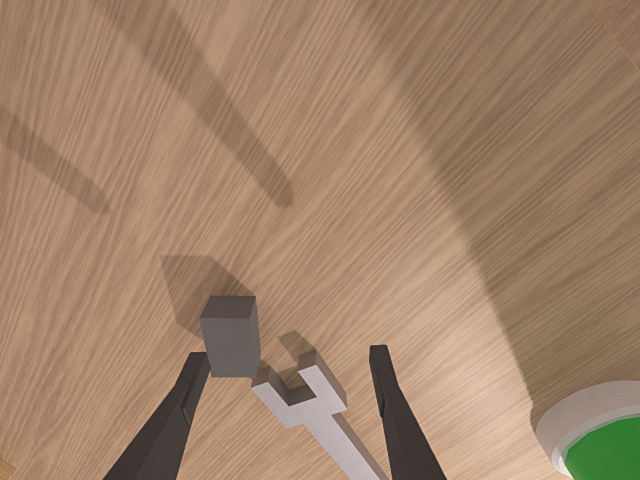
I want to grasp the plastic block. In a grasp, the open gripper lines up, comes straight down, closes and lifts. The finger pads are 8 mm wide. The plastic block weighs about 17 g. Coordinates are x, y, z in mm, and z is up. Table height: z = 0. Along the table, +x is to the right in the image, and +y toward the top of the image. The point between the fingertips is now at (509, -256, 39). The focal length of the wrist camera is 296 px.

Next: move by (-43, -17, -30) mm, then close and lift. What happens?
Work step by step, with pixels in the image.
Open fingertips: (152, 339) and (279, 334)
Their height above the table: 10 mm
Way in: clear.
The fingers overlap it by 8 mm from their tips.
Width at the pads: 24 mm
Once gripped, the pads press on it head-on.
Weight: about 17 g
Center of mass: (233, 337), 2 mm horizontally from the middle of where it's gripped
The pads can hold that.
Answer: It's held firmly, and lifts cleanly.

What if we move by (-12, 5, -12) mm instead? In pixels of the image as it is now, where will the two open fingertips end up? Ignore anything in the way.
(188, 330) and (338, 325)

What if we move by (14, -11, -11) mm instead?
(248, 356) and (392, 351)

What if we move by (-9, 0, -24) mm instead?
(205, 321) and (342, 316)
